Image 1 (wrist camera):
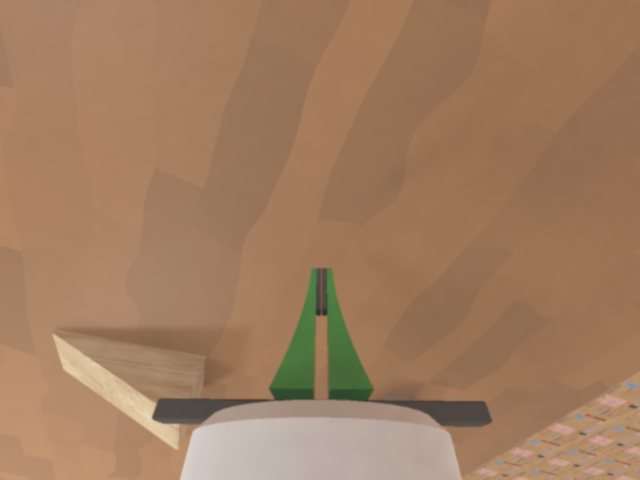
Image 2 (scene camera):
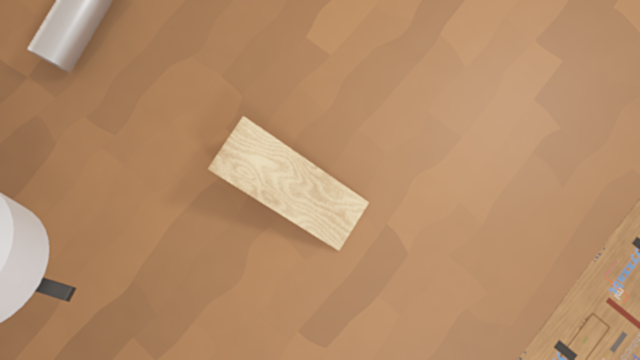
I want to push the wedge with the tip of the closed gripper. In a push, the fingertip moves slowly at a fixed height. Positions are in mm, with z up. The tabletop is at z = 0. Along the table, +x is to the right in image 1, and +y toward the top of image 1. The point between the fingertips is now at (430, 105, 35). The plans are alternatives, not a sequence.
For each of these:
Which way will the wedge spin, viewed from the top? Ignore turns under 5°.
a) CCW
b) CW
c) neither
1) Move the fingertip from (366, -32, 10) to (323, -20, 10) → c
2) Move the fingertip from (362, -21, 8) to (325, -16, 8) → c
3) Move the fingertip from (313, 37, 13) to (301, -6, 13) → c
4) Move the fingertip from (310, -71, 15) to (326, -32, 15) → a
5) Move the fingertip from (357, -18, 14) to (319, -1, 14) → a
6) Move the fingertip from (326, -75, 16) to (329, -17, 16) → a
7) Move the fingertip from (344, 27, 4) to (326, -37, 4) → b
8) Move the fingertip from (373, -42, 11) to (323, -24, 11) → c
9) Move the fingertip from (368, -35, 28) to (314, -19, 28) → c
